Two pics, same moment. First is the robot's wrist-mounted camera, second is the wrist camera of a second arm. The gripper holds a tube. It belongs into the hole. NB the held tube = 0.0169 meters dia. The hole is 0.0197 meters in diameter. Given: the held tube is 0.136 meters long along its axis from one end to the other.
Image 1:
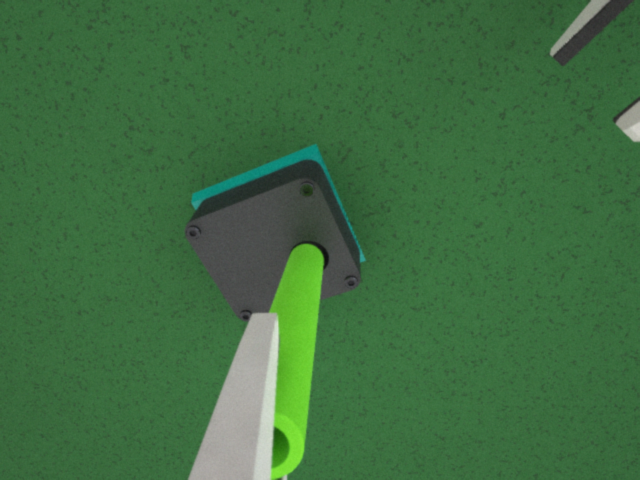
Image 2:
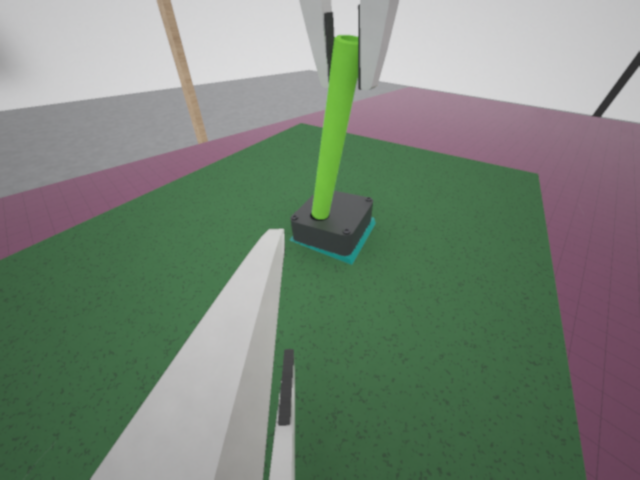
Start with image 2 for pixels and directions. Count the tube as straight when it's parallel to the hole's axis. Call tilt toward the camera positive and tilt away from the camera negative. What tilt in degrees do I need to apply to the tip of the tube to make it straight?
+13°
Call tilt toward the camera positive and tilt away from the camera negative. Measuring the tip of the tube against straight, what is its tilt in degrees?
-13°
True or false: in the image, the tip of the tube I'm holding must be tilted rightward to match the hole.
True
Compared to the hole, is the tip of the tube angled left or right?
Left.
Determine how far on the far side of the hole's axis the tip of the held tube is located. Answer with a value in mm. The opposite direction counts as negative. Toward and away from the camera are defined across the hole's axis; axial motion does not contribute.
0.7
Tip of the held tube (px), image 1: (306, 260)
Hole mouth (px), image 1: (309, 258)
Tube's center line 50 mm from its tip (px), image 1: (297, 297)
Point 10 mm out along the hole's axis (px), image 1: (307, 269)
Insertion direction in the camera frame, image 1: [0.05, -0.49, 0.87]
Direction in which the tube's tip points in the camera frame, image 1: [0.04, -0.24, 0.97]
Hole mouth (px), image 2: (319, 215)
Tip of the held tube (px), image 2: (320, 212)
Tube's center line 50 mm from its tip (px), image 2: (327, 170)
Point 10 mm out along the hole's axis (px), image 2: (319, 206)
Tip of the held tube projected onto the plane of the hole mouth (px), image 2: (320, 214)
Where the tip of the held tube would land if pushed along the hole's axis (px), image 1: (306, 258)
